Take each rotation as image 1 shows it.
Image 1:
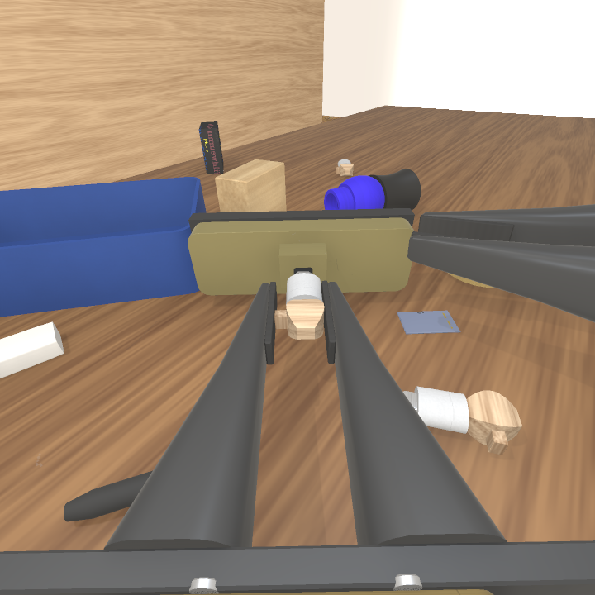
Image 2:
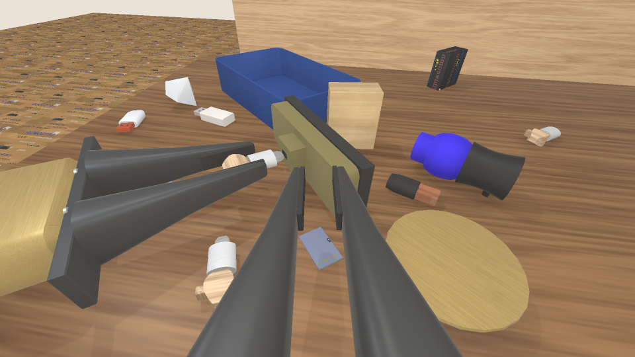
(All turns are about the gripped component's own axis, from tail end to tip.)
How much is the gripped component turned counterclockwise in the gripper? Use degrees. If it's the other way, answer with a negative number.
0.0
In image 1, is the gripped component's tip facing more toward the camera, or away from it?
away
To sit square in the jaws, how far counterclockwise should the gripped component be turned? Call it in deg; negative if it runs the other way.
0.0
